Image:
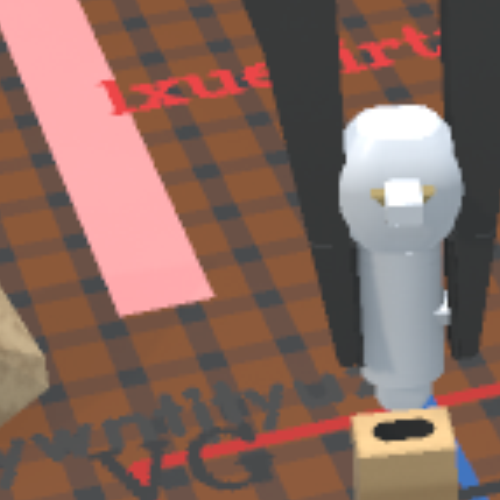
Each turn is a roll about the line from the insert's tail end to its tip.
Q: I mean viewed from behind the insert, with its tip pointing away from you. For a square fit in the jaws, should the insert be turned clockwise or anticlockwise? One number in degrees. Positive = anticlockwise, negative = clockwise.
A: 0.0
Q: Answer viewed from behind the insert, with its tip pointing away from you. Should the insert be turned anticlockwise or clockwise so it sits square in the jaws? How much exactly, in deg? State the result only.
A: 0.0°
